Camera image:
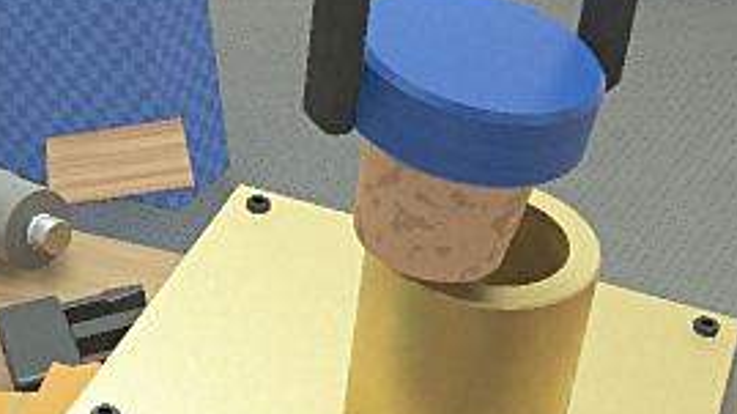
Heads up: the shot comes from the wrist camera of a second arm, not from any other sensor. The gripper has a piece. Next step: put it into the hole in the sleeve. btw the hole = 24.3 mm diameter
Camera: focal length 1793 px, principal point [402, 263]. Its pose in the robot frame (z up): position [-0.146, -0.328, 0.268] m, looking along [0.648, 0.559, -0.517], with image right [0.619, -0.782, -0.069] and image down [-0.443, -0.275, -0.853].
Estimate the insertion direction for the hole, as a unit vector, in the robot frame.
[-0.07, 0.19, -0.98]

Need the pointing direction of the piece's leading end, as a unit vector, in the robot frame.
[-0.12, 0.27, -0.96]

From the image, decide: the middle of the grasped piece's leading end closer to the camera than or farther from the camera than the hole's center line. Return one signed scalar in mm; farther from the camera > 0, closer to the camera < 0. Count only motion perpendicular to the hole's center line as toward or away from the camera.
-8.2

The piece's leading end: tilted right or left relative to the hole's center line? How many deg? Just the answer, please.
Left, 6°

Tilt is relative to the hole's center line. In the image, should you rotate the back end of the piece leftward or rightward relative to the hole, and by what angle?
Leftward, 6°

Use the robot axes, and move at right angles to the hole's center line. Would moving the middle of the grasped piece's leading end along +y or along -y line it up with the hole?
-y

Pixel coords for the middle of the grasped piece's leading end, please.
[428, 235]

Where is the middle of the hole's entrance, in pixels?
[485, 236]

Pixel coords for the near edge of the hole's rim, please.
[478, 284]

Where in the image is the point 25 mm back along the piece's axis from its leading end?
[472, 78]

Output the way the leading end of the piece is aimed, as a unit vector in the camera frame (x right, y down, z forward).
[-0.22, 0.80, 0.56]

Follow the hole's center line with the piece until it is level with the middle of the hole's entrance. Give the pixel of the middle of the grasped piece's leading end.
[425, 259]
